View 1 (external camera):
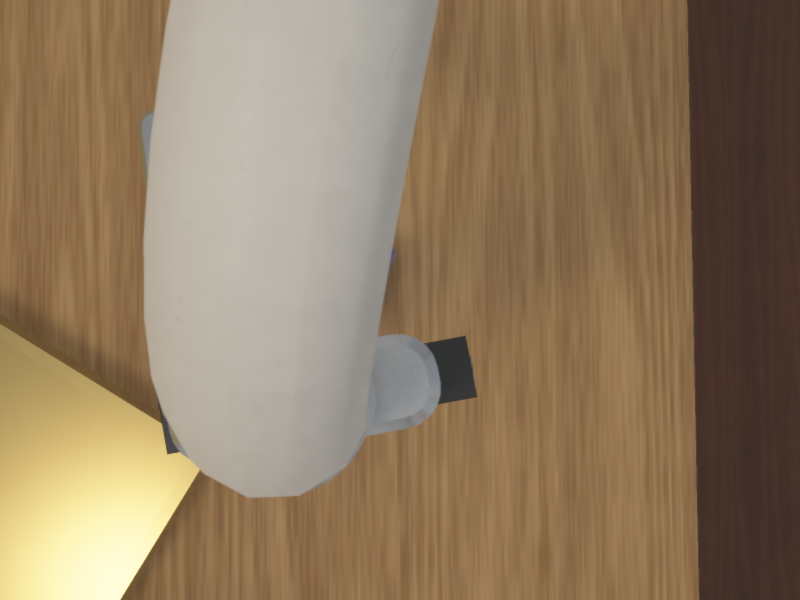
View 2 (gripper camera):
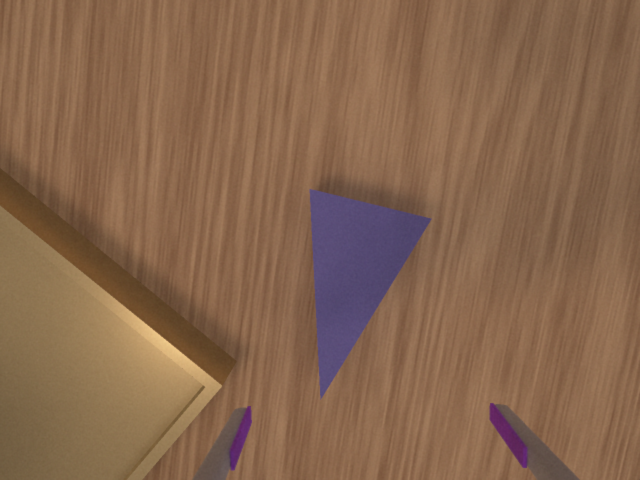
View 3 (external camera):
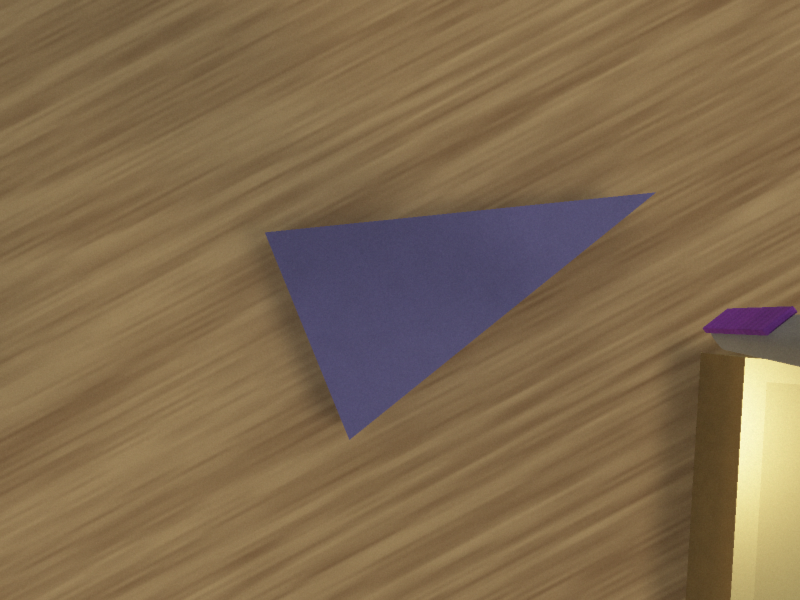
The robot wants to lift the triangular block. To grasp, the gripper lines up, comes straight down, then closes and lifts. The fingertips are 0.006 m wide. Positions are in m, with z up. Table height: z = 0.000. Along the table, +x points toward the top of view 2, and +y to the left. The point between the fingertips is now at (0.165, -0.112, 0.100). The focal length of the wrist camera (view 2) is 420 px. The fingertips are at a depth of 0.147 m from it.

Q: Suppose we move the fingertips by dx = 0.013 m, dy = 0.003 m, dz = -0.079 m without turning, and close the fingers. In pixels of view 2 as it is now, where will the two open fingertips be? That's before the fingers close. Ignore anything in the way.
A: (275, 314) and (430, 311)

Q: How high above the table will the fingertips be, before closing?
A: 0.021 m

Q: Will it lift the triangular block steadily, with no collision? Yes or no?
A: Yes

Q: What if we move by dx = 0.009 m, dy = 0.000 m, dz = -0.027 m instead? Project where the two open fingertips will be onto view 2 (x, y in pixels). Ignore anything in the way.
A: (263, 359) and (466, 356)

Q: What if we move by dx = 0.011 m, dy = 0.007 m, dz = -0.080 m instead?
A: (267, 317) and (422, 314)

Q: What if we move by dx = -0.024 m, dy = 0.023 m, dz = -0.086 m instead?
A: (242, 375) and (390, 372)

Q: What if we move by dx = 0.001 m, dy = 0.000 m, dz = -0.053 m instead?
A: (273, 354) and (448, 351)

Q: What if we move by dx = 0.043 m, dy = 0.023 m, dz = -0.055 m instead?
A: (225, 268) and (401, 264)

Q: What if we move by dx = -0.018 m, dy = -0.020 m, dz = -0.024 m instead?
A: (311, 427) and (516, 425)

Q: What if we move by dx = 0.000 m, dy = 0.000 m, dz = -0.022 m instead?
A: (262, 386) and (469, 383)

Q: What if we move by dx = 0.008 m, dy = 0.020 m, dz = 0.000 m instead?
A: (195, 390) and (432, 387)
